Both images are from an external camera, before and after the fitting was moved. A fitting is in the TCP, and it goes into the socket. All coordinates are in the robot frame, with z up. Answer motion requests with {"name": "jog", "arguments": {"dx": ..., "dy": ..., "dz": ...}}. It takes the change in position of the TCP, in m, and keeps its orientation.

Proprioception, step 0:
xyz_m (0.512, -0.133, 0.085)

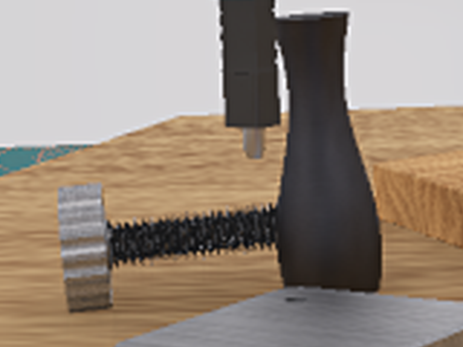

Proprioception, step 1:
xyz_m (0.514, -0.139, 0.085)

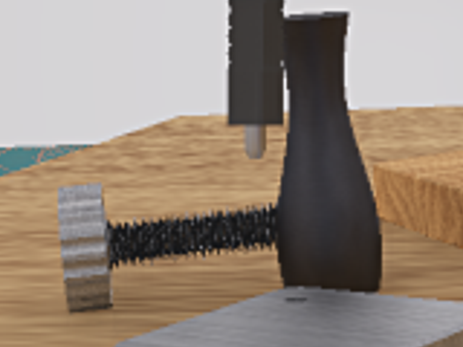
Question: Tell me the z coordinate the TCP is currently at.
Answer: 0.085

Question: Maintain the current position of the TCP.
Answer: {"name": "jog", "arguments": {"dx": 0.000, "dy": 0.000, "dz": 0.000}}
